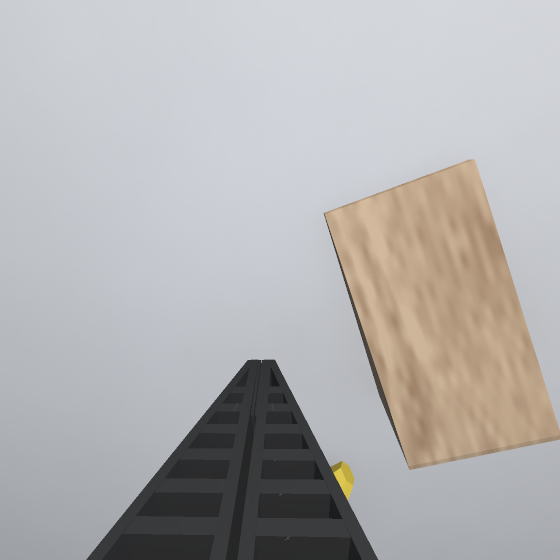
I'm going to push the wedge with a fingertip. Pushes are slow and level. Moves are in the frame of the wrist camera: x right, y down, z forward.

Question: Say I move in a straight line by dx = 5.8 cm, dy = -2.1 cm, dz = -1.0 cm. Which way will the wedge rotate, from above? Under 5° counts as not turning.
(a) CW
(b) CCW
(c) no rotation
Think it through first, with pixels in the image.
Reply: The push goes from (262, 375) to (436, 322).
In the image, it goes mostly right.
The center of mass is at (435, 341).
The push's line passes above the center of mass.
Pushing right, above the center of mass, turns it clockwise.
Answer: a

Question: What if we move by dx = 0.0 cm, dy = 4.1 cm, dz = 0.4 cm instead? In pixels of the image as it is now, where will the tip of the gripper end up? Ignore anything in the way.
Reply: (263, 479)

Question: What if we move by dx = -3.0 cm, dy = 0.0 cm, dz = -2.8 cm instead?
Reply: (140, 413)
